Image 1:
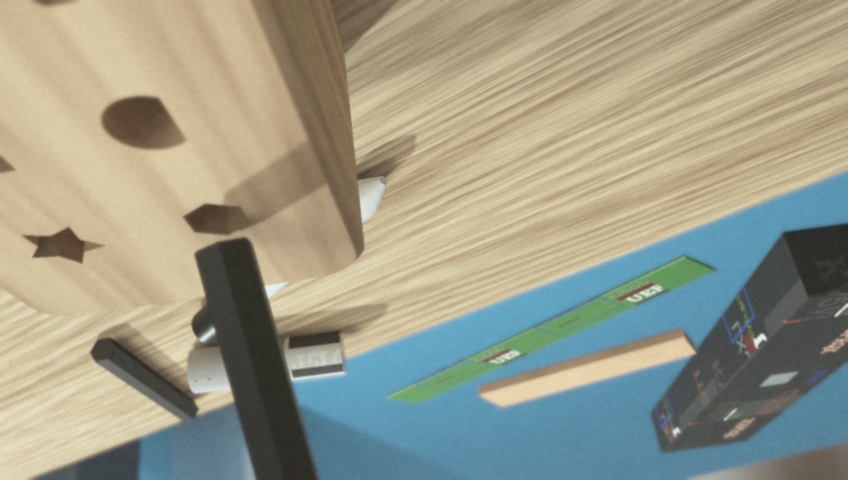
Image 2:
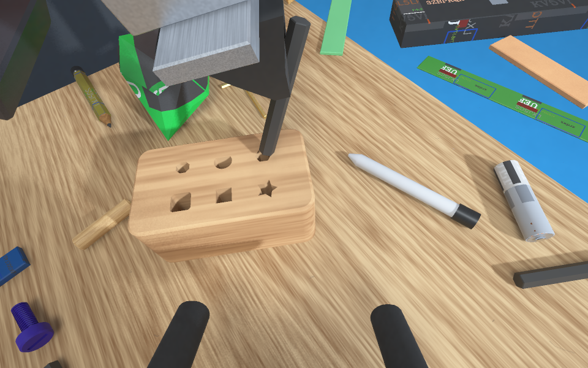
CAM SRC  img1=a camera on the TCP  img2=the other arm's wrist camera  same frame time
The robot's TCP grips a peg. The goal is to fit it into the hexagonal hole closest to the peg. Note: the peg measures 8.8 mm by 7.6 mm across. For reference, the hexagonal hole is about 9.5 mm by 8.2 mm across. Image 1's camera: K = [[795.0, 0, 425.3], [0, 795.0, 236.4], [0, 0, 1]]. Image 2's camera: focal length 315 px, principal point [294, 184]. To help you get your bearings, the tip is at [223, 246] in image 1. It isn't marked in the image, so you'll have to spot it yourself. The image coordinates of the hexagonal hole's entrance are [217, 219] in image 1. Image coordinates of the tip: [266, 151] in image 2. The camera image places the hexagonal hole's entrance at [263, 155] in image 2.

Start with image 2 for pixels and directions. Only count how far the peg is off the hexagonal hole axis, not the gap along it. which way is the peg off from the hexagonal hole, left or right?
right
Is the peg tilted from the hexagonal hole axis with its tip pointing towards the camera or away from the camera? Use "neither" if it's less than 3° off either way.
Towards
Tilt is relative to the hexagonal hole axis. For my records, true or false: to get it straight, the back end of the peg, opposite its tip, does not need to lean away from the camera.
True
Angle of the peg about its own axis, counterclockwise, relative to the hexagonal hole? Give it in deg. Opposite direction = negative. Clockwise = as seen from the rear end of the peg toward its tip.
-6
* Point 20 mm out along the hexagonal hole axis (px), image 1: [218, 355]
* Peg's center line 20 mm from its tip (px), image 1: [261, 384]
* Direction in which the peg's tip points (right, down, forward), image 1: [-0.30, -0.94, 0.15]
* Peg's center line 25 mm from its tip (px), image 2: [276, 114]
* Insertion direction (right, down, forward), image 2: [0.07, 0.52, 0.85]
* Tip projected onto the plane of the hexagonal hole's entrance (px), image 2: [267, 154]
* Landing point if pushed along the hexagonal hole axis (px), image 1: [223, 227]
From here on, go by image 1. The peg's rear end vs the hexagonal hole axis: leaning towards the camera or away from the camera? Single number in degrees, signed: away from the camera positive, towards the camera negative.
+16
